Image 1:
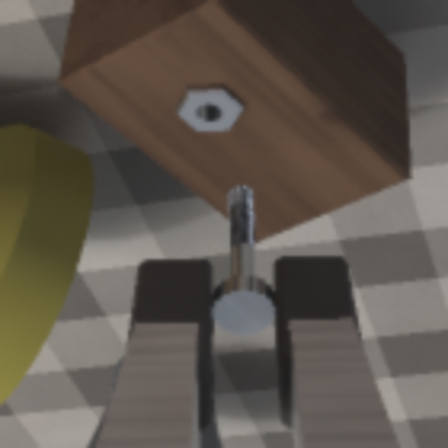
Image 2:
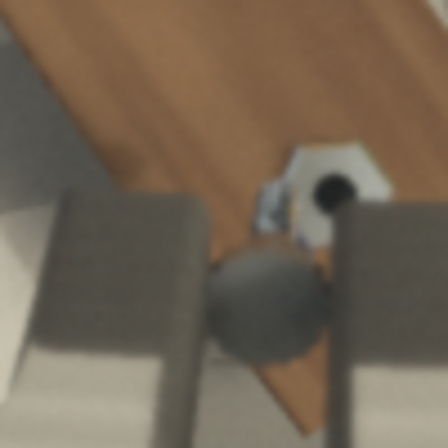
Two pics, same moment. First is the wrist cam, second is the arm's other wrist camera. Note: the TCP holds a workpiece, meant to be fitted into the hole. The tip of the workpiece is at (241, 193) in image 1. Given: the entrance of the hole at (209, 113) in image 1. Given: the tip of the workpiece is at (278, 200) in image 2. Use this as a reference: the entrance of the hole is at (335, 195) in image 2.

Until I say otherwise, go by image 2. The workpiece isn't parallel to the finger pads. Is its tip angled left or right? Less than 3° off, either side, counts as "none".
none
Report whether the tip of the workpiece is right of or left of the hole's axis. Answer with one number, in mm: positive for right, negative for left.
-5
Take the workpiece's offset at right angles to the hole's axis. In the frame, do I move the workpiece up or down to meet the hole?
down
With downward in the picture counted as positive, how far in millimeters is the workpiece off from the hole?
-1 mm
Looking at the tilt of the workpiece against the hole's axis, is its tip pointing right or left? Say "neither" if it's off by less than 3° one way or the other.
right
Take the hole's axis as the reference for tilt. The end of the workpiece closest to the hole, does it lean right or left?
It leans right.
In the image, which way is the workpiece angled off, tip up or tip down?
Tip up
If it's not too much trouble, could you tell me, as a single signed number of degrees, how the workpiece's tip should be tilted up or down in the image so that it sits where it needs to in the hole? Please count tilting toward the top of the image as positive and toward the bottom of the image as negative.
-11°
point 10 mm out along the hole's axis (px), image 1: (204, 174)
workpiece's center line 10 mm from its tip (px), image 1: (242, 250)
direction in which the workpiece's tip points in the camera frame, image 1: [-0.01, -0.53, 0.85]
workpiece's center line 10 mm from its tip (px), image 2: (272, 250)
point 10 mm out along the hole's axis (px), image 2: (346, 213)
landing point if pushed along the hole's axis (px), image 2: (272, 179)
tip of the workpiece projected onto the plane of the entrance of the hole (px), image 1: (245, 119)
